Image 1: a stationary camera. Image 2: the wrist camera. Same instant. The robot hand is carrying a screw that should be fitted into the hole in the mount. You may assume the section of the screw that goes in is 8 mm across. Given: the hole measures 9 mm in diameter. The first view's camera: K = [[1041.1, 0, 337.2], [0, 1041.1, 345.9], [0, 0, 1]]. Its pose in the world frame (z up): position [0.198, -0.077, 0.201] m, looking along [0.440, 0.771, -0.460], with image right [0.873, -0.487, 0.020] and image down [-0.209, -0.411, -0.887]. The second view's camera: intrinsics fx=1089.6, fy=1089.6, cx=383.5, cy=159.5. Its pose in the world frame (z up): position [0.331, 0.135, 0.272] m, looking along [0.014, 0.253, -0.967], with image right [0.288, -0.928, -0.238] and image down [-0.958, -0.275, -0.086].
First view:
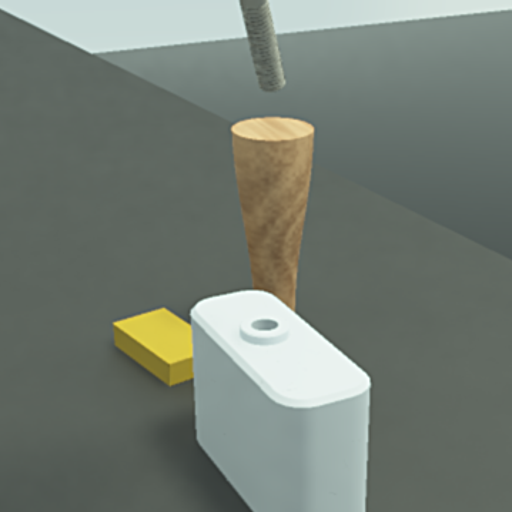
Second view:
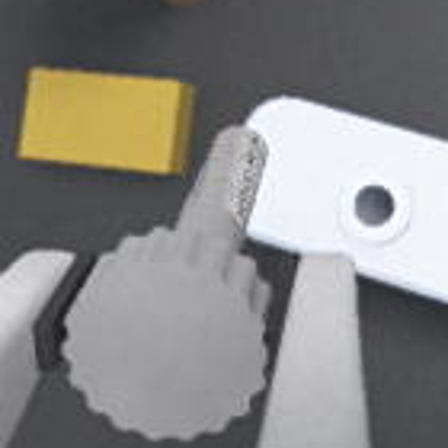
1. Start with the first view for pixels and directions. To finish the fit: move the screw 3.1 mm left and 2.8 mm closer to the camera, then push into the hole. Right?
Not yet. Tilt the screw's tail end 9.5° right and 26.9° farther from the camera, pivoting on its tip. Then make that move, and slide it straight in.
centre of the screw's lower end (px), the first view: (272,83)
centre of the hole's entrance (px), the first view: (264,324)
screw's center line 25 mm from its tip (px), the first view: (256,11)
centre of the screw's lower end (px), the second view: (240,151)
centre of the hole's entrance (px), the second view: (373,205)
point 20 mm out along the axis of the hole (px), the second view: (347,200)
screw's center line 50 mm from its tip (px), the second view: (176,324)
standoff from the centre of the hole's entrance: 75.5 mm
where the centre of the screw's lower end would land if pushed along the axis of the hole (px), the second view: (374,185)
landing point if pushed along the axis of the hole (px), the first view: (274,320)

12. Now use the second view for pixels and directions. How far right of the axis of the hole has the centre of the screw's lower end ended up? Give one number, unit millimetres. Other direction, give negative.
0.0

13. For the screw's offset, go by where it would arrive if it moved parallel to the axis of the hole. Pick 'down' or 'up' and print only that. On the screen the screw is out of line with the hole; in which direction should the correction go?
down

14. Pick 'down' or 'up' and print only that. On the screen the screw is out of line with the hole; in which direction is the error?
up
